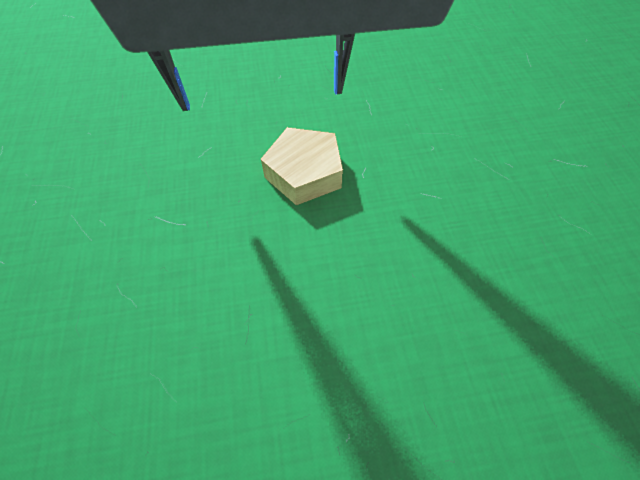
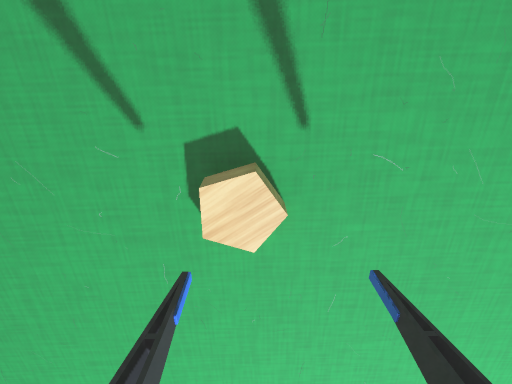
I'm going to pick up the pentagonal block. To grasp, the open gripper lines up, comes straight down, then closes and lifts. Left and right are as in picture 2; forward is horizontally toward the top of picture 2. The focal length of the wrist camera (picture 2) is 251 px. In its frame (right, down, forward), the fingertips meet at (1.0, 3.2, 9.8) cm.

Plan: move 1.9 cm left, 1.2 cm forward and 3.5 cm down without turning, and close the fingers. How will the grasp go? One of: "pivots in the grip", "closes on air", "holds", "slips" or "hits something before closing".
holds

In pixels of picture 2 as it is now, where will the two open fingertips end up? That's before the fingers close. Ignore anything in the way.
(166, 207) and (304, 206)

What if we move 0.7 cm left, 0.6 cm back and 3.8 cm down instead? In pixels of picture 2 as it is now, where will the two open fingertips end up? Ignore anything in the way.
(194, 234) and (323, 234)
